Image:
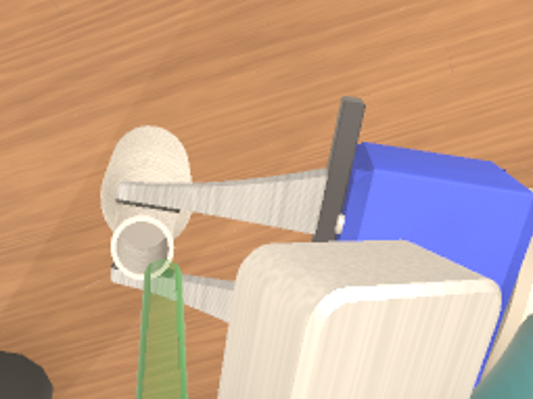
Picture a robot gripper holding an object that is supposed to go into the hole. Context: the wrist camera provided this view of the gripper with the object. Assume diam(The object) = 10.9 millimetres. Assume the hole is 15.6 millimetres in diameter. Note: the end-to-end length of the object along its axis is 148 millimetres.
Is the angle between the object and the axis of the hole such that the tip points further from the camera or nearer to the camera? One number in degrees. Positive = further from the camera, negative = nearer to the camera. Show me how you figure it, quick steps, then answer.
If it were straight, the object would be seen about 17° from end-on
It's seen about 21° from end-on
Its tail end leans 21 - 17 = 4° further from the camera, so its tip points nearer to the camera
Answer: -4

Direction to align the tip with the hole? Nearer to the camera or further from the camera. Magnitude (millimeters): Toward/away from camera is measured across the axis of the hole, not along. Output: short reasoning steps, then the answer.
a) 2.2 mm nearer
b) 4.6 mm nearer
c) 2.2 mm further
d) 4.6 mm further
Tip at (163, 277), hole at (142, 248)
Gap along the axis ≈ 11.7 mm
Pushed straight in, it lands at (163, 265)
Its miss has a component of 15.6 px further from the camera
Scale that way ≈ 3.42 px/mm
Offset = 15.6 / 3.42 = 4.6 mm
Answer: b
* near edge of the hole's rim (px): (143, 221)
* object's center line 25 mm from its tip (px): (162, 313)
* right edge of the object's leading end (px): (182, 278)
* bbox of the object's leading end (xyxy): [143, 258, 182, 296]
